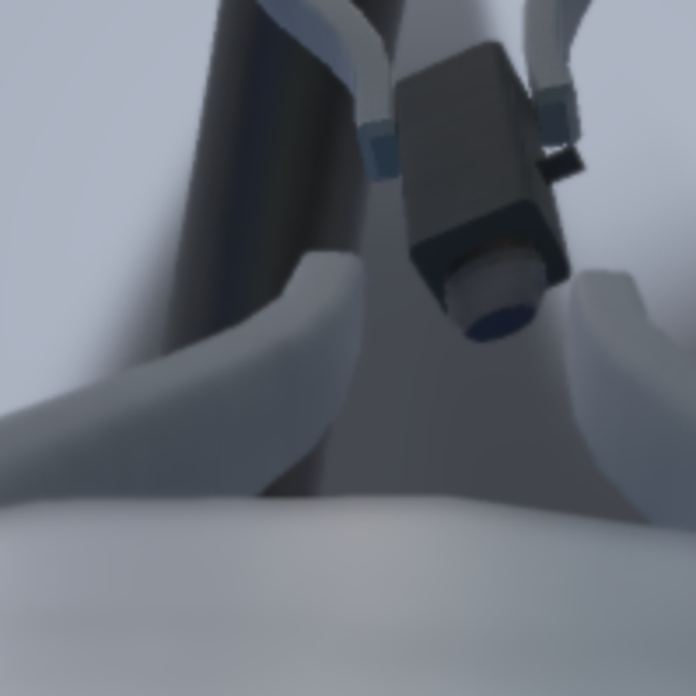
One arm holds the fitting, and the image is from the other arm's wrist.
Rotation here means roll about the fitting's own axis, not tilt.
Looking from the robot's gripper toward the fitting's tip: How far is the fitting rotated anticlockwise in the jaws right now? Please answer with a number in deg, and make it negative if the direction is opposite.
-15
